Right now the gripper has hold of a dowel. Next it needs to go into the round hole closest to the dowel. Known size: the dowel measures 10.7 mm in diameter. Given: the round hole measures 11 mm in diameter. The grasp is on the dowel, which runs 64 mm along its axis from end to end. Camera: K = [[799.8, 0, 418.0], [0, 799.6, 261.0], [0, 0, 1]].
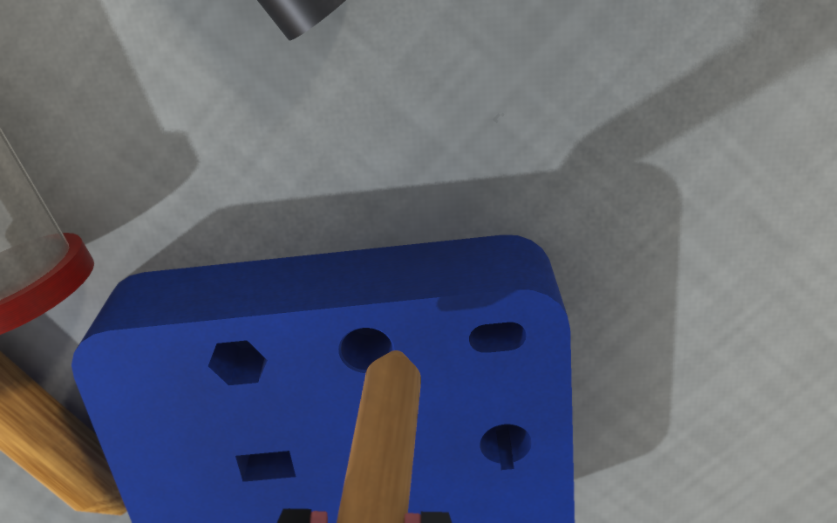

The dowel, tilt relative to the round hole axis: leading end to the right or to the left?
right

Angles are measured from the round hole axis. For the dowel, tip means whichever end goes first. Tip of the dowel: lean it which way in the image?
Left

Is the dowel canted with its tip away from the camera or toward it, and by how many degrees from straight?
Tip toward the camera, 2.1°

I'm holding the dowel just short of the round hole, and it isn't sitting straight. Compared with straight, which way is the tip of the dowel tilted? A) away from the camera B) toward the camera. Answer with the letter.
B

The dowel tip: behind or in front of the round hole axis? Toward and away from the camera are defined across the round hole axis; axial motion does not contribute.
in front

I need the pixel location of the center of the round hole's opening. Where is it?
x=366, y=350

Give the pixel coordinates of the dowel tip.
x=396, y=357

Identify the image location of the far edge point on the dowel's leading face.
x=395, y=365

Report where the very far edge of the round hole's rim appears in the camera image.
x=365, y=371

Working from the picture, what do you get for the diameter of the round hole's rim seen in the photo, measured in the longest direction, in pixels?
52 px

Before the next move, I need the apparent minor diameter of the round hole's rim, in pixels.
42 px

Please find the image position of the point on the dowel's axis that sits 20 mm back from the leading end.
x=386, y=427

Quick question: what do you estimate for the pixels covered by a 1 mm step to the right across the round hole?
4.7

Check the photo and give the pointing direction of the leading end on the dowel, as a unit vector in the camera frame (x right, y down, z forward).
[0.07, -0.51, 0.86]

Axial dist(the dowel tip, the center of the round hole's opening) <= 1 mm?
no

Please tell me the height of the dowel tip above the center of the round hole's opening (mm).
9.4 mm

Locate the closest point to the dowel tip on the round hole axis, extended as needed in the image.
x=364, y=377

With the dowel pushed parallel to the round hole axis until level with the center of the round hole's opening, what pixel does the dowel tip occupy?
x=396, y=331

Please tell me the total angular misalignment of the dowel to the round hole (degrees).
4.9 degrees
